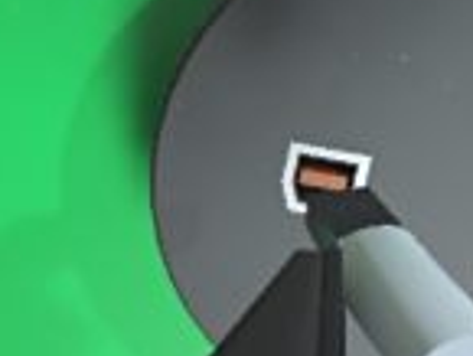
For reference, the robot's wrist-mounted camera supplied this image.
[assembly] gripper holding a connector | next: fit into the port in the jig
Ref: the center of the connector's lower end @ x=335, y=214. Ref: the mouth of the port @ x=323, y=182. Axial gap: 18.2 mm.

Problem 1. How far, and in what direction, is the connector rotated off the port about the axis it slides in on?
13 degrees counterclockwise
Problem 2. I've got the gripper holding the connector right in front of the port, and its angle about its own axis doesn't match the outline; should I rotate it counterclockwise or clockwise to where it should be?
Rotate it 13° clockwise.
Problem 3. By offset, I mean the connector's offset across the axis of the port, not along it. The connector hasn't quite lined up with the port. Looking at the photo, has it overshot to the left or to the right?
It has overshot to the right.
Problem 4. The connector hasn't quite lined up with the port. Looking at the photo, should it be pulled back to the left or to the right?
It should be pulled back to the left.
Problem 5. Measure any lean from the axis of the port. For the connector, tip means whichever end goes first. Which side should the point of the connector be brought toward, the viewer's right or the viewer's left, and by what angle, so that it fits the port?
The viewer's right, 17°
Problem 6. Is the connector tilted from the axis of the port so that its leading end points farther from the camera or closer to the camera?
Closer
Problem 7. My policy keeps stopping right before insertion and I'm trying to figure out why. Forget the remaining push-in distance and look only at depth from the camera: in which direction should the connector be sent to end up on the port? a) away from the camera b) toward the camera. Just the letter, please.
a
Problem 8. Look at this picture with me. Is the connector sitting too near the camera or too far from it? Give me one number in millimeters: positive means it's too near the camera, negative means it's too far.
+3.4 mm
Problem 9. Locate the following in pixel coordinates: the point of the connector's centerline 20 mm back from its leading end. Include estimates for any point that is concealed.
x=398, y=295
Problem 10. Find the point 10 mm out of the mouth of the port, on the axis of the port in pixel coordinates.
x=325, y=211
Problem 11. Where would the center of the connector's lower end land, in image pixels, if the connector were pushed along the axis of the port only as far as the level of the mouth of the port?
x=331, y=160
